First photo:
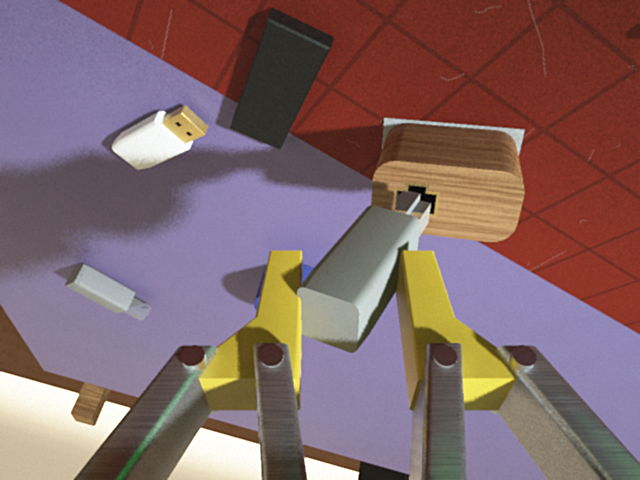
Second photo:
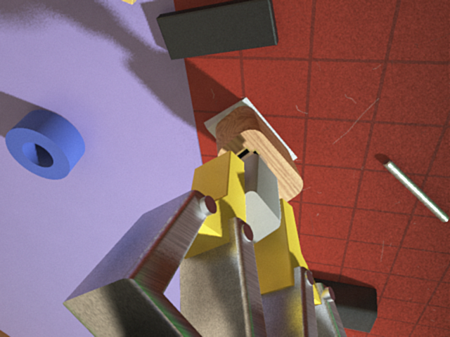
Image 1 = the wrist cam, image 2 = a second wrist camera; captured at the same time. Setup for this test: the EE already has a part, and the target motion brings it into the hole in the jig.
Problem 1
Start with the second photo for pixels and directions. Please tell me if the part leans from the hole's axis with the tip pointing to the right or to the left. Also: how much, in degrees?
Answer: 6° right
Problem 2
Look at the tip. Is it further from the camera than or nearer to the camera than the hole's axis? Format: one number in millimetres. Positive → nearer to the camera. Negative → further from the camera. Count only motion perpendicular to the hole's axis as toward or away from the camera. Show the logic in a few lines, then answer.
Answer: The second photo: tip at (253, 165), hole at (248, 161)
The first photo: tip at (410, 208), hole at (415, 202)
Let g be the gap along the axis, d the offset away from the second photo's camera, and s the offset to the right in the second photo
s ≈ 1.7 mm
In the second photo it looks 2.1 mm out along the axis: 0.49 g + 0.87 d - 0.01 s = 2.1
In the first photo it looks -1.2 mm across the axis (right is positive): 0.92 d + 0.39 s = -1.2
Solving: g = 7.9 mm, d = -2.0 mm
=> 2.0
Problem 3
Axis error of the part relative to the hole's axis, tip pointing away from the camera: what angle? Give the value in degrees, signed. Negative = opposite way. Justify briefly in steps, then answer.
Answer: Tip at (253, 165)
50 mm back along its center line: (249, 214)
If it were straight, that would be at (273, 241)
The difference has a component of 28.0 px nearer to the camera
At about 2.51 px/mm, that's 28.0 / 2.51 = 11.2 mm
Its rear end leans asin(11.2 / 50) = 13° that way, so its tip points further from the camera
=> 13
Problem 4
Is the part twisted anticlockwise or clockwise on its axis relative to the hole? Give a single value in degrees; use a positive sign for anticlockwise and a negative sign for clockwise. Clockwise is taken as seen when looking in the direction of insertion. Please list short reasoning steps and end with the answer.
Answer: Across its tip, its midline runs from (245, 171) to (261, 159)
Matched to the hole, that would run from (245, 171) to (261, 159)
So it's rolled about 0°
=> 0
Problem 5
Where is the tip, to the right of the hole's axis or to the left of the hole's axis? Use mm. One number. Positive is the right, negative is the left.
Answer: 1.7
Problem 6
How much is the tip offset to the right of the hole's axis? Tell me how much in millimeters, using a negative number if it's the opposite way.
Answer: 1.7
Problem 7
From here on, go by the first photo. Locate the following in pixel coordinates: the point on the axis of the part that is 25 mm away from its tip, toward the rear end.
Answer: (377, 252)
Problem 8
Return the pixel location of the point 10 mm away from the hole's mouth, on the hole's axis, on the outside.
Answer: (412, 219)
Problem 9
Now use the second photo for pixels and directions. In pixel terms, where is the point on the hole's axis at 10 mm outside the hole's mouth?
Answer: (251, 172)
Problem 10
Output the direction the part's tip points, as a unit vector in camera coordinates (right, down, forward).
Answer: [0.10, -0.31, 0.94]
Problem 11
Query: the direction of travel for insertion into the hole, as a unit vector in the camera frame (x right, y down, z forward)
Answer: [-0.06, -0.49, 0.87]
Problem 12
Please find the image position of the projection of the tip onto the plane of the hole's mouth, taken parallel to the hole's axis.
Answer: (251, 156)
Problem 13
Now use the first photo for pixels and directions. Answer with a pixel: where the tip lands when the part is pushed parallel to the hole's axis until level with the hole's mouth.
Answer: (412, 194)
